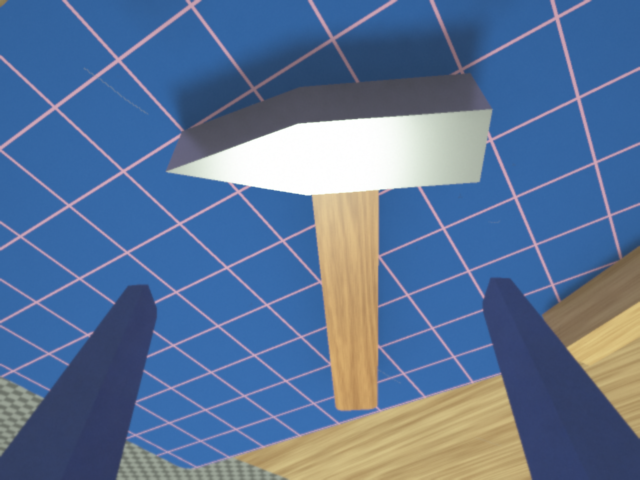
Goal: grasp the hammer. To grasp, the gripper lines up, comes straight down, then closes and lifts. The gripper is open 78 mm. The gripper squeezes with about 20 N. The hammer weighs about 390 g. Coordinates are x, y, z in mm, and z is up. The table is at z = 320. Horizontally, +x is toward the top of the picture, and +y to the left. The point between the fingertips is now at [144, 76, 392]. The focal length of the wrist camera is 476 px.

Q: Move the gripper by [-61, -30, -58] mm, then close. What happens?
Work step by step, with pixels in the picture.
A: Open fingertips: [296, 287] and [486, 284]
Their height above the table: 14 mm
Way in: clear.
The fingers overlap it by 4 mm from their tips.
Width at the pads: 26 mm
Once gripped, the pads press on it about 15° from head-on.
Weight: about 390 g
Center of mass: [352, 157], 60 mm horizontally from the middle of where it's gripped
That's more twist than the pads can resist.
Answer: It swings in the fingers, since they grip too far from its center of mass.

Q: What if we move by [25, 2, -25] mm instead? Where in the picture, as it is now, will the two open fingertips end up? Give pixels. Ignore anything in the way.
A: [145, 147] and [473, 141]
